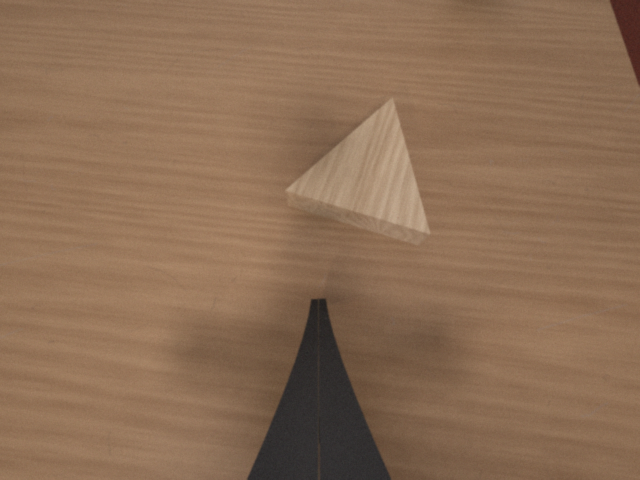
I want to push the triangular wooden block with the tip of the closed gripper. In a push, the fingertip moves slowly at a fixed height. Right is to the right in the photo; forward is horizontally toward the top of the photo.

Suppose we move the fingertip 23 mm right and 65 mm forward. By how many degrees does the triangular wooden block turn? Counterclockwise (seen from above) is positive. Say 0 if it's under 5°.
0

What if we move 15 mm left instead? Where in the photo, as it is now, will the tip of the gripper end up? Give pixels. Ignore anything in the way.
[287, 306]

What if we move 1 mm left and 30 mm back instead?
[315, 376]

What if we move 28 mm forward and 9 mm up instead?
[318, 245]
